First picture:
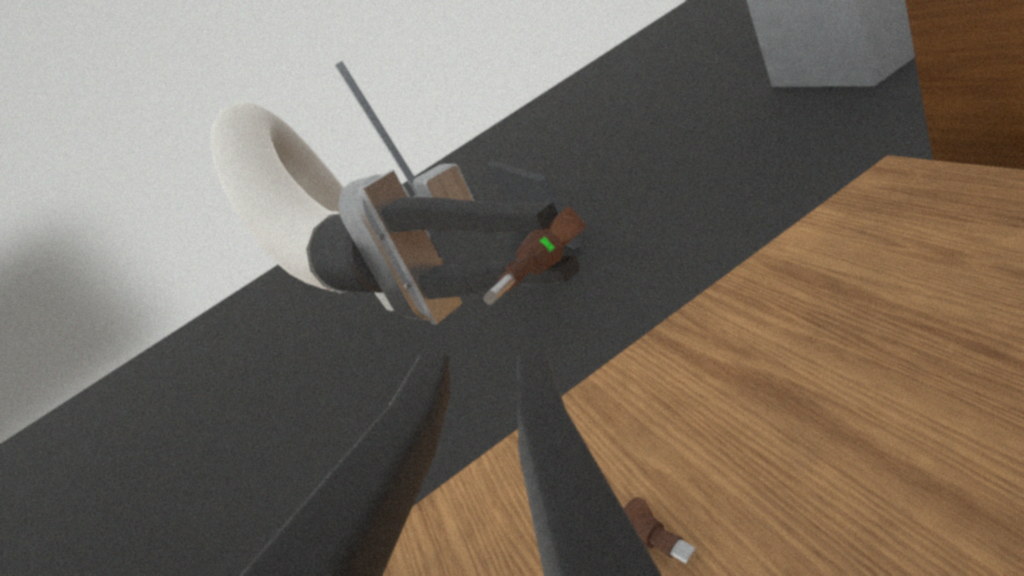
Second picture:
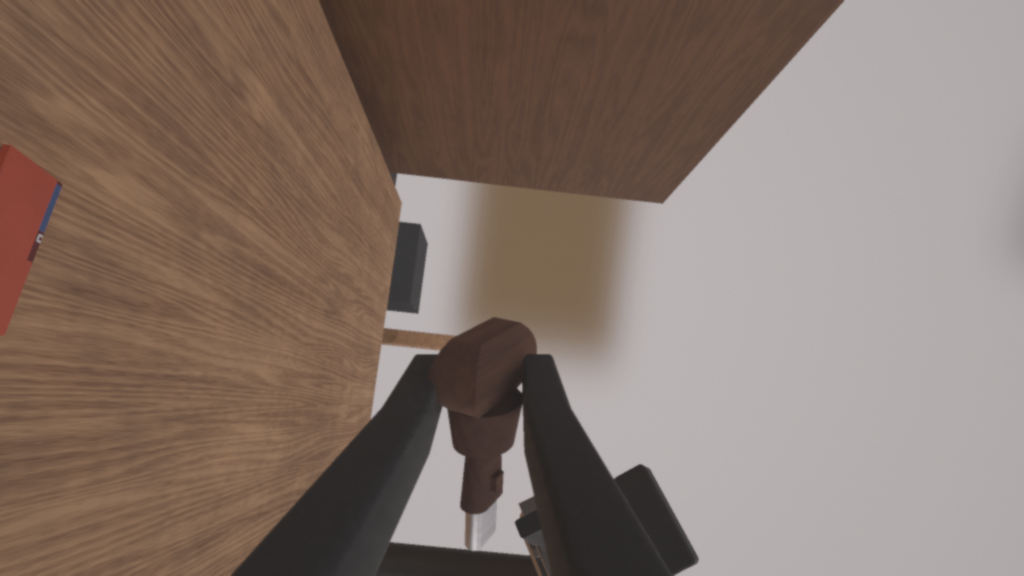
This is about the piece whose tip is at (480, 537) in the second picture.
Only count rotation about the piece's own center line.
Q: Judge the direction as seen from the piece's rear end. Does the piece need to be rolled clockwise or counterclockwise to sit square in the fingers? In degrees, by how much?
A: counterclockwise, 27.3 degrees

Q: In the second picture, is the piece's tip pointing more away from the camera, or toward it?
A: away

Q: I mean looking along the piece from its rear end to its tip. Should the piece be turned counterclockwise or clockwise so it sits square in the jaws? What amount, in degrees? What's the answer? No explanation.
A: counterclockwise, 27.3 degrees

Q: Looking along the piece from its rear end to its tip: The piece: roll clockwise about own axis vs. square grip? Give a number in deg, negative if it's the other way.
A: 27.3
